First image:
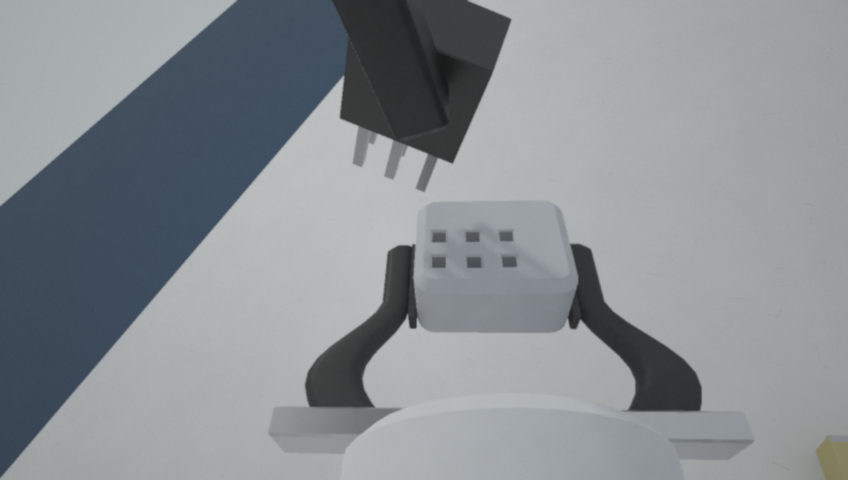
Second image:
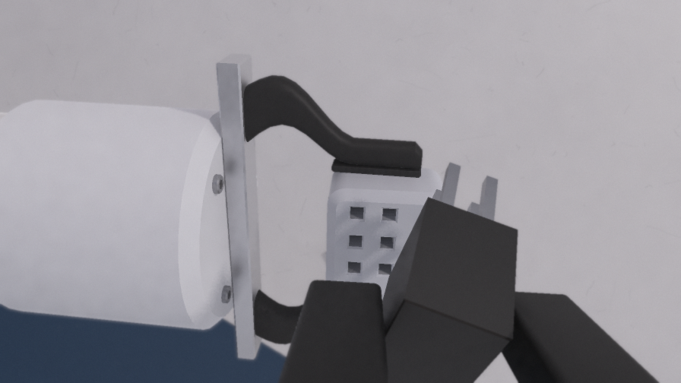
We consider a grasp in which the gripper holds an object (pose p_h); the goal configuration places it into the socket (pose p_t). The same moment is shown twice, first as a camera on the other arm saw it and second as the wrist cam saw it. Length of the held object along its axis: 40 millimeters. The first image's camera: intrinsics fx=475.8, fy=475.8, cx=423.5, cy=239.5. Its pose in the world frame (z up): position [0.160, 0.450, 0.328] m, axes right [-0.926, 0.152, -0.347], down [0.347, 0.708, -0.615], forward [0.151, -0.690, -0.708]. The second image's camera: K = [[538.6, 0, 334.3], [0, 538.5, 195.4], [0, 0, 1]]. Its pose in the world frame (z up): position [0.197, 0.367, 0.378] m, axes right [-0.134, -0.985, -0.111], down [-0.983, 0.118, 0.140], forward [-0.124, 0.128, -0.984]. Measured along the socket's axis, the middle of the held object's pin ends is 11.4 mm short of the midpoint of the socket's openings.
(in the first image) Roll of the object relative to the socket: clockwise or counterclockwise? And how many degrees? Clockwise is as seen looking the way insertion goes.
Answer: clockwise, 14°
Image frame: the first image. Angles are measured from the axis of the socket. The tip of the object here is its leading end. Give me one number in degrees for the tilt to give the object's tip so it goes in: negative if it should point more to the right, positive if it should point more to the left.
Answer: -16°
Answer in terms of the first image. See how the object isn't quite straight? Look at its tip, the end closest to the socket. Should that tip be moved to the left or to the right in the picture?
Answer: Right
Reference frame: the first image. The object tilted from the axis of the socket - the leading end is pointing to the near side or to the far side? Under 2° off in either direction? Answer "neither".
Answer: far side
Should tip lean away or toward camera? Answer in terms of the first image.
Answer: toward
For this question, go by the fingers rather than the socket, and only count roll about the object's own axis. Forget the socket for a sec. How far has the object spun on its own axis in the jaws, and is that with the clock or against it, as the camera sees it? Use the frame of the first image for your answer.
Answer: 13 degrees with the clock
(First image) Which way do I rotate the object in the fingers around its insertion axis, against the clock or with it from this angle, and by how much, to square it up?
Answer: Against the clock, 13°
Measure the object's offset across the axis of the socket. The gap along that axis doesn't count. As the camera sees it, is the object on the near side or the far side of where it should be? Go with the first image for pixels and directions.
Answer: the far side
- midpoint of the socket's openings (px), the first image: [473, 247]
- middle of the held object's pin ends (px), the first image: [395, 162]
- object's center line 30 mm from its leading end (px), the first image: [423, 62]
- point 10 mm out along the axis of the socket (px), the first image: [474, 216]
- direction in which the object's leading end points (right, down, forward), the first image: [-0.23, 0.50, 0.84]
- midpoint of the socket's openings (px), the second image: [371, 242]
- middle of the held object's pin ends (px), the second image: [457, 200]
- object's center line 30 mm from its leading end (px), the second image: [438, 311]
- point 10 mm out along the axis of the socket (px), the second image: [370, 264]
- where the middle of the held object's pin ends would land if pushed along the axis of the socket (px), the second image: [450, 179]
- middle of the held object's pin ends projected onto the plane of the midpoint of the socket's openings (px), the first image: [399, 198]
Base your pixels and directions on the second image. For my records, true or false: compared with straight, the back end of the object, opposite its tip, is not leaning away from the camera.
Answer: False
